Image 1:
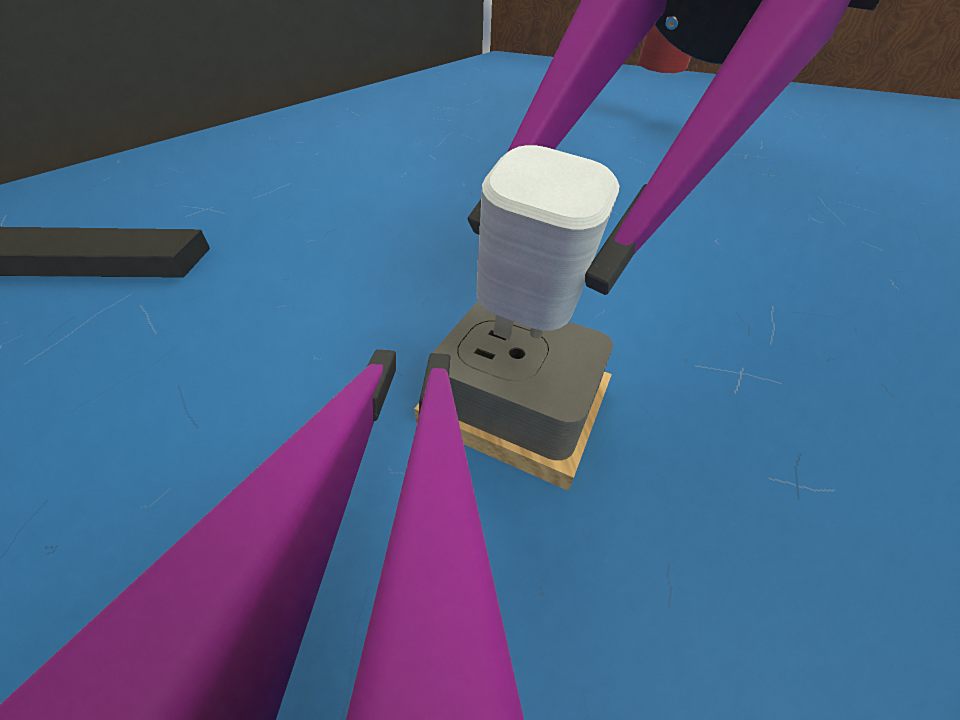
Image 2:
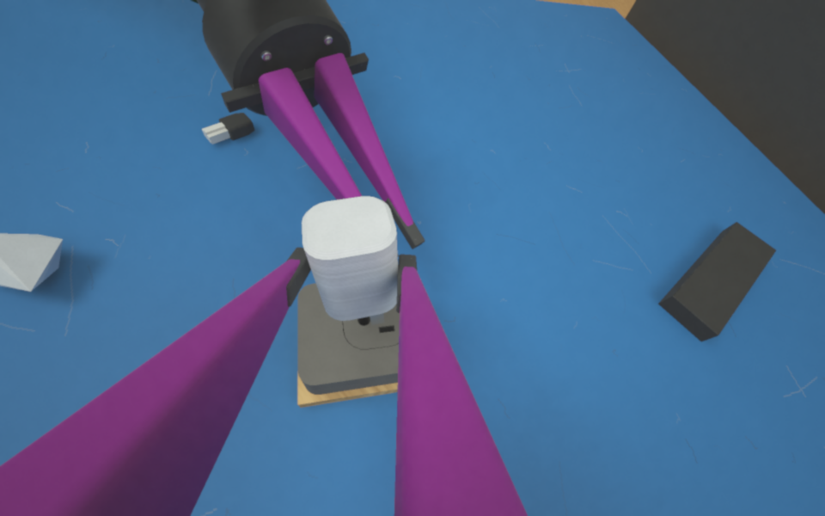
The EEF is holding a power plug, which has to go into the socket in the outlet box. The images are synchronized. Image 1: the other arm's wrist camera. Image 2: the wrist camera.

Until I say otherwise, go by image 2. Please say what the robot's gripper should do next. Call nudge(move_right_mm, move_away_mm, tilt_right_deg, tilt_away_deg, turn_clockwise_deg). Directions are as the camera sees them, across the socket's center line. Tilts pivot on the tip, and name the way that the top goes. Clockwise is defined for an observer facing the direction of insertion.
nudge(5.3, 2.7, 8, -9, 3)
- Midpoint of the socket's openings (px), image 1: [503, 348]
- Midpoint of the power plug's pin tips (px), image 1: [521, 328]
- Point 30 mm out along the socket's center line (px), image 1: [509, 283]
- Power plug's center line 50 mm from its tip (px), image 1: [545, 214]
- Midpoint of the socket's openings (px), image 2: [375, 318]
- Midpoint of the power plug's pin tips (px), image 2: [365, 314]
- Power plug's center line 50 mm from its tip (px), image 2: [351, 242]
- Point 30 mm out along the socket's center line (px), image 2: [379, 293]
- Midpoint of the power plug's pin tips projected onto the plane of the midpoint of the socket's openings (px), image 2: [364, 322]
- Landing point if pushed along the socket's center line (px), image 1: [518, 350]
